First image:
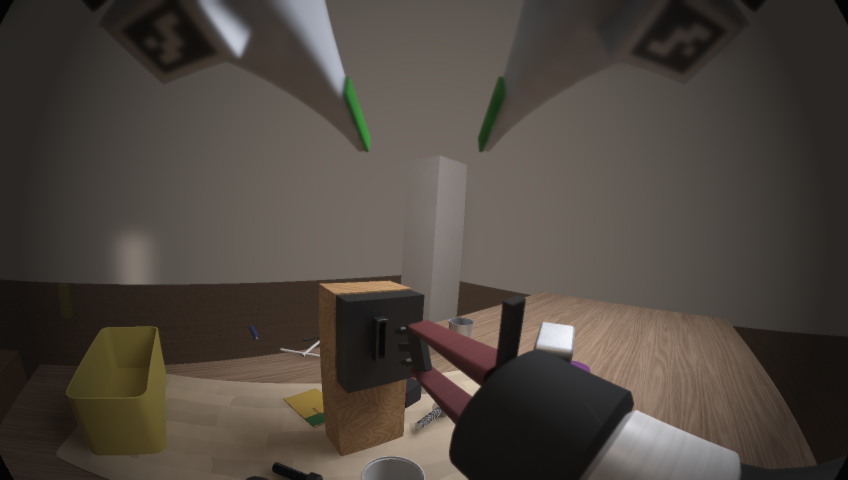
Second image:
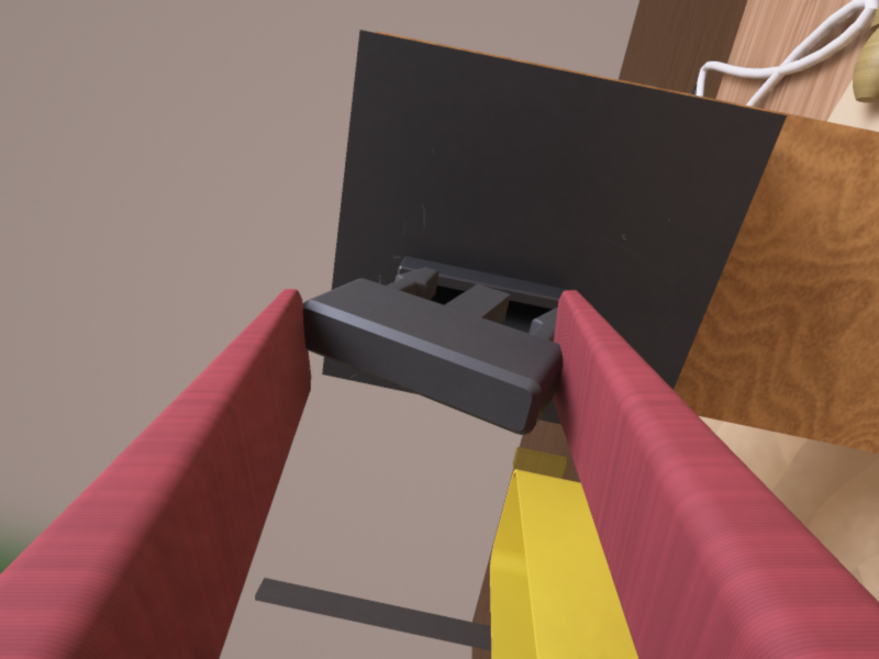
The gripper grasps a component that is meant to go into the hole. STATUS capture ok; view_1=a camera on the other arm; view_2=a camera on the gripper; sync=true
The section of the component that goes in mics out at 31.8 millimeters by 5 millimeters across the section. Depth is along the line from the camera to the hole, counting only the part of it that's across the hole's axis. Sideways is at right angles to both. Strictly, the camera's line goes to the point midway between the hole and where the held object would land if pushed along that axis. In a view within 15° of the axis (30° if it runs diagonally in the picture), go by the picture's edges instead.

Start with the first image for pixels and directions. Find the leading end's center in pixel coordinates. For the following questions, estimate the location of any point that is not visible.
(400, 346)

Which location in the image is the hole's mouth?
(382, 341)

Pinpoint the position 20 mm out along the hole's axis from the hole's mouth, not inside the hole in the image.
(395, 349)

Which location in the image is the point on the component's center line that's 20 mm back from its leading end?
(415, 347)

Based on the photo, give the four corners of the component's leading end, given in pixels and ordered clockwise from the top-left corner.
(395, 330), (400, 329), (406, 363), (401, 364)

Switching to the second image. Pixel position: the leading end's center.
(492, 301)

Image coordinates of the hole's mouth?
(481, 308)

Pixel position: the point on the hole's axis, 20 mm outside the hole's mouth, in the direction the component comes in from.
(478, 348)

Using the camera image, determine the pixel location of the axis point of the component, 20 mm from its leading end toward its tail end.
(445, 336)

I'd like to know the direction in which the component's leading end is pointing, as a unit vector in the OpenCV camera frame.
[0.43, -0.31, 0.85]

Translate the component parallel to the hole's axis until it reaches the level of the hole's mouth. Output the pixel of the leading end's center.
(492, 274)

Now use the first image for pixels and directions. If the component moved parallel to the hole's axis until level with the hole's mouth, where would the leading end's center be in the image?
(390, 340)

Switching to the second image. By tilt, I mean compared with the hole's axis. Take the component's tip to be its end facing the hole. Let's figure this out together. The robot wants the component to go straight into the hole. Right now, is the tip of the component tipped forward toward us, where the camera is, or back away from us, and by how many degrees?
Back away from us, 3 degrees.

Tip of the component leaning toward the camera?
No

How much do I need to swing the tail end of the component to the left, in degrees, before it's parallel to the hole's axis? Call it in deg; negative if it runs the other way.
-20

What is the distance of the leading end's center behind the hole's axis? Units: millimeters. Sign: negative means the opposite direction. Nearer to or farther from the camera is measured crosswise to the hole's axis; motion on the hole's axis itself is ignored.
-8

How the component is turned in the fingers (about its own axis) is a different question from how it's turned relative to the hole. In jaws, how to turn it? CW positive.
-10°

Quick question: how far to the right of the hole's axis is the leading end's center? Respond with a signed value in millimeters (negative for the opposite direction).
2

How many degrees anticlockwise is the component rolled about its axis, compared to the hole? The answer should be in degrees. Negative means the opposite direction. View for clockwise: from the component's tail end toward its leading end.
1

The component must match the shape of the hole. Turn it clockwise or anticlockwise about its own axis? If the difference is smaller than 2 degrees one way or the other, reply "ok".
ok
